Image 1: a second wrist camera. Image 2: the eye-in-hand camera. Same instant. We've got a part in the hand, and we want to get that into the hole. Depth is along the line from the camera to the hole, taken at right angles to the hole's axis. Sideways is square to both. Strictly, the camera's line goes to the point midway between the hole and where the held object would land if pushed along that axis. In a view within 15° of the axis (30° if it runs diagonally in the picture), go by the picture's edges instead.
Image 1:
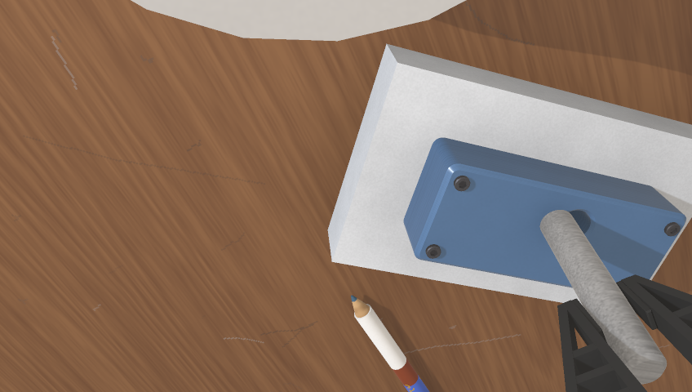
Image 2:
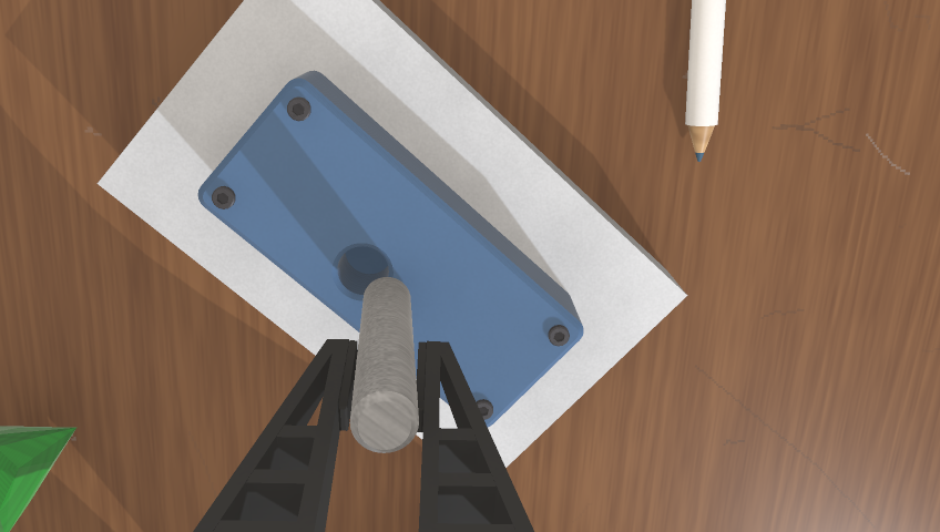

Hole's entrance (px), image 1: [574, 227]
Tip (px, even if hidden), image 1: [555, 221]
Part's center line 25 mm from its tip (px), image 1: [584, 269]
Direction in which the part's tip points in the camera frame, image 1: [-0.05, -0.54, 0.84]
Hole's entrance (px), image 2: [362, 272]
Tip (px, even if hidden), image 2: [387, 297]
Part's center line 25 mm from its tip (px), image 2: [386, 336]
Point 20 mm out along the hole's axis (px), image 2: [353, 302]
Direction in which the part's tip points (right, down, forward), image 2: [-0.09, -0.28, 0.96]
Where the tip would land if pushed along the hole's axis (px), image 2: [387, 297]
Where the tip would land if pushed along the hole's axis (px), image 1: [554, 220]
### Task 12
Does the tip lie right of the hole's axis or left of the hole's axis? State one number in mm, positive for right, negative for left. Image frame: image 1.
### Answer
-3.9
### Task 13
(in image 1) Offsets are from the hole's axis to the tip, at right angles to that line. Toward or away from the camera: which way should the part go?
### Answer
Away from the camera
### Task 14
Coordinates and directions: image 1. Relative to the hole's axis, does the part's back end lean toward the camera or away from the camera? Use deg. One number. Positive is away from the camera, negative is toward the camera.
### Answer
1
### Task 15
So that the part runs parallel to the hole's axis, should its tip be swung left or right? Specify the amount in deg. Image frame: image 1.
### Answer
4° left
